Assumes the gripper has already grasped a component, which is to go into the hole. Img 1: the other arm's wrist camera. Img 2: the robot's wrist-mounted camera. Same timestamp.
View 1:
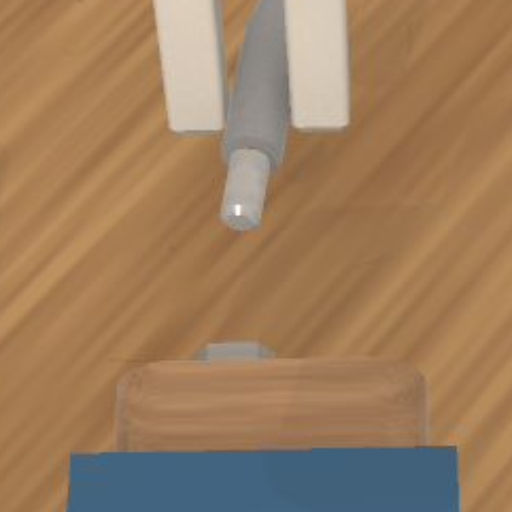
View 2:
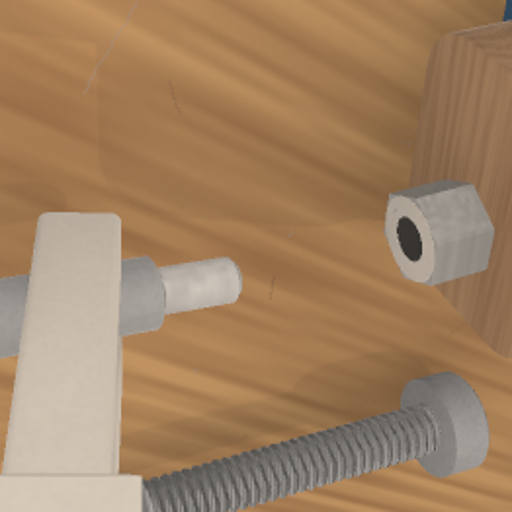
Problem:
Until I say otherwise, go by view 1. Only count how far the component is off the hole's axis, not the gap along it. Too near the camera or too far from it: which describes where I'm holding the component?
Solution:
Too far from it.

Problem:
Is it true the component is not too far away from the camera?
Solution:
No

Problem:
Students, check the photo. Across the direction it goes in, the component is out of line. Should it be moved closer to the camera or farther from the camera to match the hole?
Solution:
Closer

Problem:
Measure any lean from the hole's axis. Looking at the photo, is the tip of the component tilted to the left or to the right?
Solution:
To the left.

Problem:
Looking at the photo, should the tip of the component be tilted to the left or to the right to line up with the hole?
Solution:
To the right.
